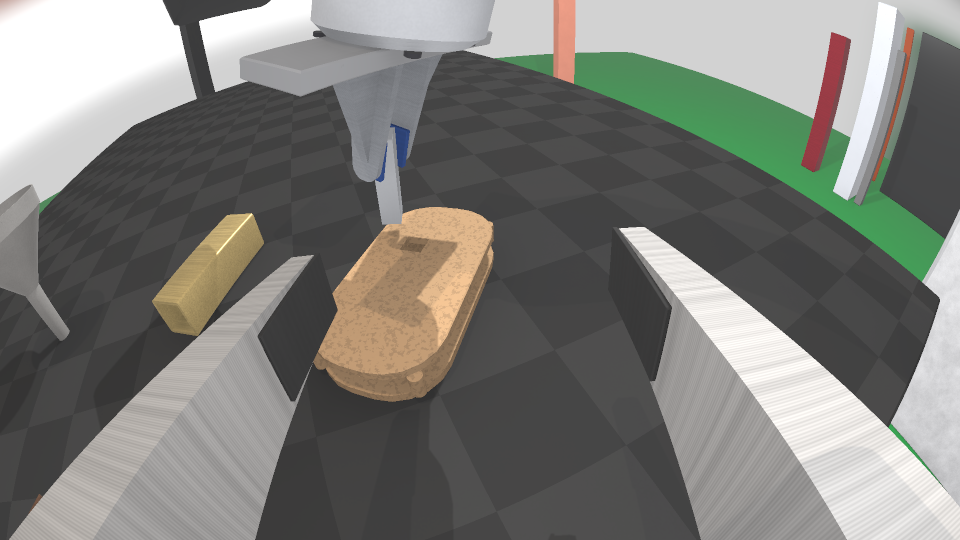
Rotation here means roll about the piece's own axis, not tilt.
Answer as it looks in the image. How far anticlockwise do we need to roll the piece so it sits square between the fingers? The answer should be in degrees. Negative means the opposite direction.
-29
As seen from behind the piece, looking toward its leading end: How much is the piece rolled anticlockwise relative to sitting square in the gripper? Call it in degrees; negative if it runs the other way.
29
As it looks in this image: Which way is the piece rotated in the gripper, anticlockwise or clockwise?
Anticlockwise
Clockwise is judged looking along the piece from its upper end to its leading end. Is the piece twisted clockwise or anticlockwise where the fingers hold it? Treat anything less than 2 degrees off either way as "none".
Anticlockwise
